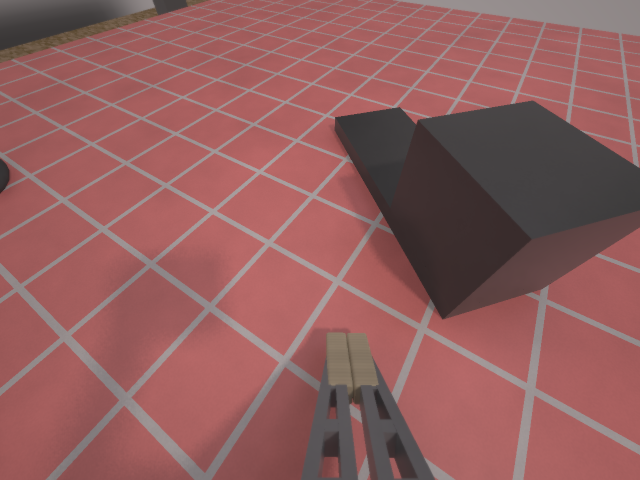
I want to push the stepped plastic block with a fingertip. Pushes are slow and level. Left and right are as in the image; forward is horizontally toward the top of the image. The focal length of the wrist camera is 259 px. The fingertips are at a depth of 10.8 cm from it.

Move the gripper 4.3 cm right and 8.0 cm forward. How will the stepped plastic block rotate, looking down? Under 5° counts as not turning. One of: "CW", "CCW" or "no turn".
CW
